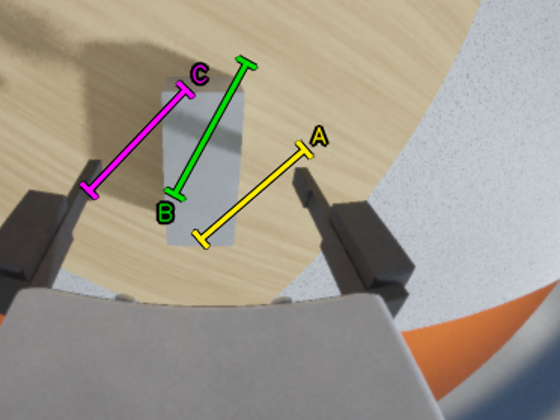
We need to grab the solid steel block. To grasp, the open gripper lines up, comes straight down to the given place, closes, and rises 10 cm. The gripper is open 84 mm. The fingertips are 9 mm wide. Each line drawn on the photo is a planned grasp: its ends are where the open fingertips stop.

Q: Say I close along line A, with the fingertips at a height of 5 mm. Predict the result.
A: A finger catches its edge, and pushes it aside.
